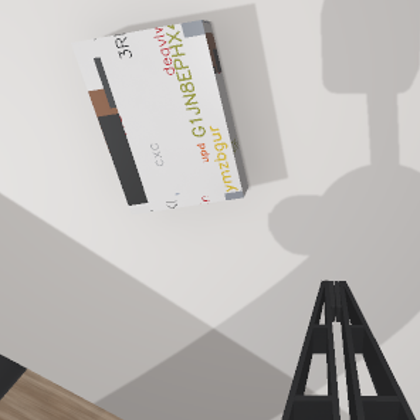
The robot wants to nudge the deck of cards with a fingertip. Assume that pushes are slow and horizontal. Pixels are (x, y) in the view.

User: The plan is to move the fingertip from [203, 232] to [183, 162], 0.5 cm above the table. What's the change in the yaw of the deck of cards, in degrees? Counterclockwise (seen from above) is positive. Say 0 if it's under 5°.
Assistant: 0
